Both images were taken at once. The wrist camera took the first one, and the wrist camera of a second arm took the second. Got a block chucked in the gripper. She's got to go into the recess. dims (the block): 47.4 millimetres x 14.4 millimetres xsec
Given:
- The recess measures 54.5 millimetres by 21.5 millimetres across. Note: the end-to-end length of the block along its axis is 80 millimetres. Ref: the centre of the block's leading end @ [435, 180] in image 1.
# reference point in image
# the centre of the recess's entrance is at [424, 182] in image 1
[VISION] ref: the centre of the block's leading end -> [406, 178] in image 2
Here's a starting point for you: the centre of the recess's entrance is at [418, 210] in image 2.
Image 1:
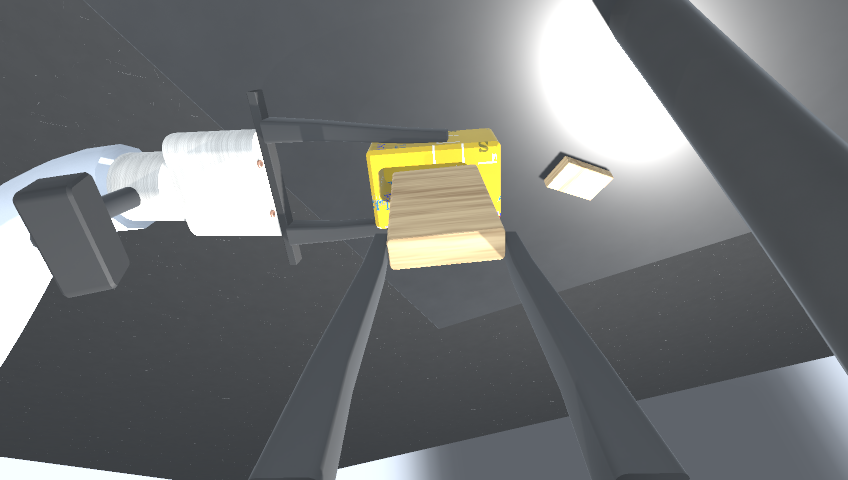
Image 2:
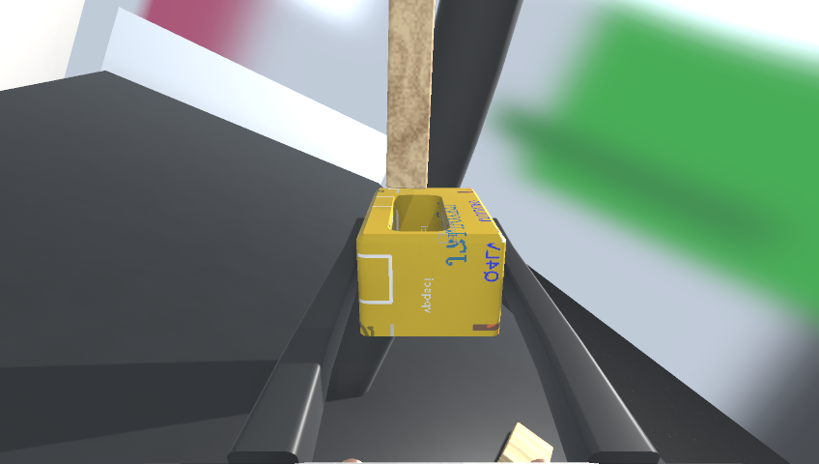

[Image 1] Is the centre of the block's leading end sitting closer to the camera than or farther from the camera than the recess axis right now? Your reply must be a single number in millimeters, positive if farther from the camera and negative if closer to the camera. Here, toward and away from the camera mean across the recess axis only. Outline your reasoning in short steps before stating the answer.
Image 1: leading end at [435, 180], recess at [424, 182]
Image 2: leading end at [406, 178], recess at [418, 210]
Let g be the gap along the axis, d the offset away from image 1's camera, and s the offset to the right in image 1
s ≈ 6.7 mm
In image 1 it looks -1.5 mm out along the axis: 0.32 g + 0.95 d - 0.04 s = -1.5
In image 2 it looks 12.7 mm out along the axis: 0.97 g - 0.01 d + 0.26 s = 12.7
Solving: g = 11.2 mm, d = -5.1 mm
=> -5.1
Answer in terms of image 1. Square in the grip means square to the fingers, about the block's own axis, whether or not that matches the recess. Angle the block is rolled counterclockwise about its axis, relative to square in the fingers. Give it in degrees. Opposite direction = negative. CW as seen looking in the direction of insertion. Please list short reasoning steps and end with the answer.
Across its leading end, its midline runs from [393, 184] to [477, 176]
Square in the fingers, that would run from [393, 181] to [477, 179]
So it's rolled about 4° counterclockwise
=> 4
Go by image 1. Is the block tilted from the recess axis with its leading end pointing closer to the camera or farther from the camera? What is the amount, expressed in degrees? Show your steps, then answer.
If it were straight, the block would be seen about 18° from end-on
It's seen about 20° from end-on
Its tail end leans 20 - 18 = 2° farther from the camera, so its leading end points closer to the camera
=> 2° closer
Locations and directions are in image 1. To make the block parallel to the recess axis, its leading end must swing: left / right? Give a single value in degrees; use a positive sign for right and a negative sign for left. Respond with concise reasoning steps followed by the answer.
Leading end at [435, 180]
50 mm back along its center line: [441, 217]
If it were straight, that would be at [437, 214]
The difference has a component of 4.4 px right
At about 2.17 px/mm, that's 4.4 / 2.17 = 2.0 mm
Its tail end leans asin(2.0 / 50) = 2° that way, so its leading end points left
=> 2
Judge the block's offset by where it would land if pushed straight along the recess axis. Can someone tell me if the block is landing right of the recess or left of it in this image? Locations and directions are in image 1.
It's landing right of it.
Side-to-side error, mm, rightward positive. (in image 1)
6.7 mm
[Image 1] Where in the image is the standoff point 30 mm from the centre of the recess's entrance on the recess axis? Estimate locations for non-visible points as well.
[423, 200]
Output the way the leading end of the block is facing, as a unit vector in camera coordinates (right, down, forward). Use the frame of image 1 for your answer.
[-0.04, -0.48, 0.88]
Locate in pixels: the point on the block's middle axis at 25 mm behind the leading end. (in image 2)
[408, 113]
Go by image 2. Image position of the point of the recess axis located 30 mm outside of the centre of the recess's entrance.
[418, 132]
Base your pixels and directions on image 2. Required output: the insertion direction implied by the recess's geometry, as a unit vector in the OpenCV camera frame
[0.00, 0.95, 0.32]
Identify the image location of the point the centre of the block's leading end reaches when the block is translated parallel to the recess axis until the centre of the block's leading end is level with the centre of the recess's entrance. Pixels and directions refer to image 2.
[406, 206]
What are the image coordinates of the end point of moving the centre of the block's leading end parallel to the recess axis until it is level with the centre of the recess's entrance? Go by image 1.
[435, 174]
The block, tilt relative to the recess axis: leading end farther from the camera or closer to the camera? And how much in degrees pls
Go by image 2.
2° closer
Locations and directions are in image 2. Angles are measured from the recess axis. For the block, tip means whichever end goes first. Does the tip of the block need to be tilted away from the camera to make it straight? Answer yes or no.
yes
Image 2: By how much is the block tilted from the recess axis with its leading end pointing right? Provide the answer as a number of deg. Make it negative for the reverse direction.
-2
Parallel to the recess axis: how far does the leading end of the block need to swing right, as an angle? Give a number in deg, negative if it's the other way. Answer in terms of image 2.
2
